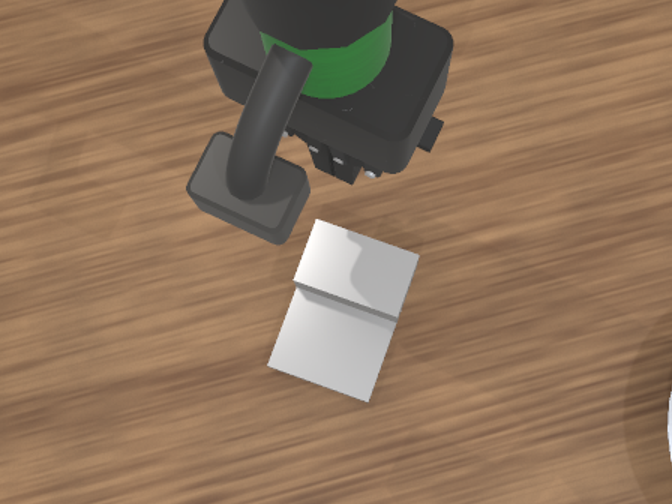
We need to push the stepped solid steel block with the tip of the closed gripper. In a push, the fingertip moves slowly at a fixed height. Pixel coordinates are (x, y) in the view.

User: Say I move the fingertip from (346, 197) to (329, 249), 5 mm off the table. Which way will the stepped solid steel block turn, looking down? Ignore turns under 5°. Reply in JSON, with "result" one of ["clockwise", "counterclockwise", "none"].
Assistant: {"result": "counterclockwise"}
